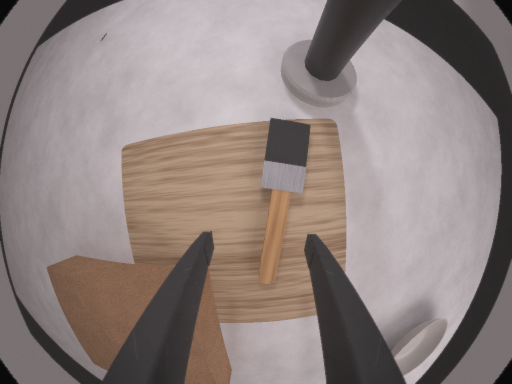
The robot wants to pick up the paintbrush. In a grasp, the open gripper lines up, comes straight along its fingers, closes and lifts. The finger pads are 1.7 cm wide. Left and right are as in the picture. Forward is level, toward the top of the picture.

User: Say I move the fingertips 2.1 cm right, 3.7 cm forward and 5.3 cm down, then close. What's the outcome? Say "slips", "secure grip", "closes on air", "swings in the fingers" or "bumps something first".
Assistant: secure grip
